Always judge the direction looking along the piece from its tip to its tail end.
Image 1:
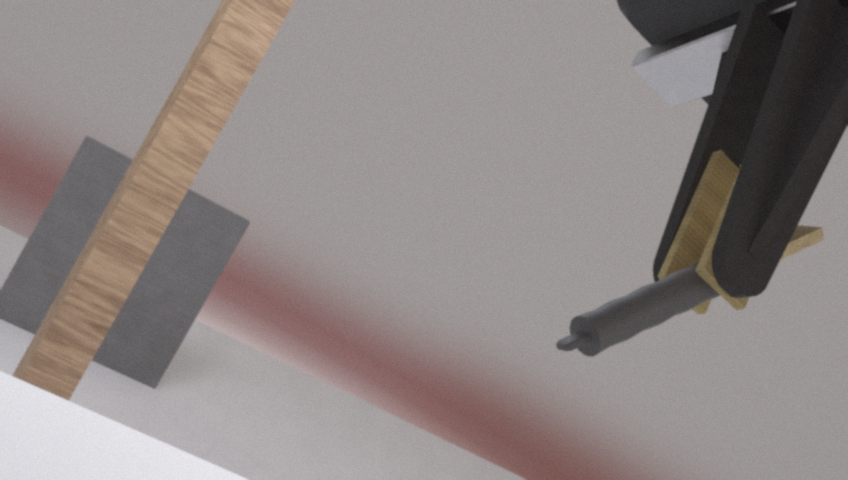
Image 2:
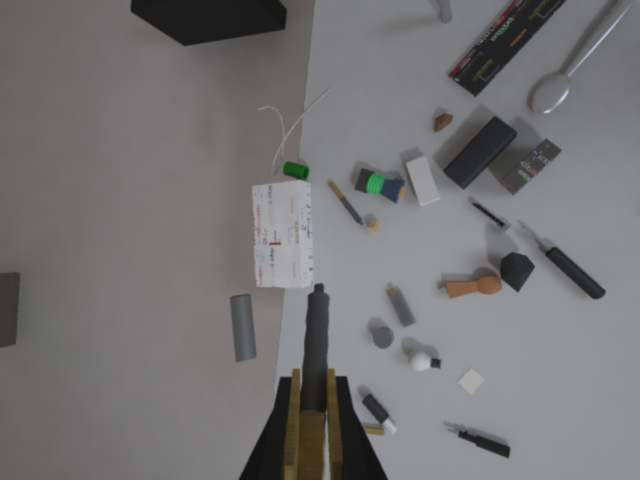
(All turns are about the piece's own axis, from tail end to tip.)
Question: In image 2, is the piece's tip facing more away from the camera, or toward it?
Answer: Away

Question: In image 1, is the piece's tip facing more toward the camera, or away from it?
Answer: Toward

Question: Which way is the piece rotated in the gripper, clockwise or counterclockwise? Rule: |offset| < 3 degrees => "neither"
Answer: Clockwise
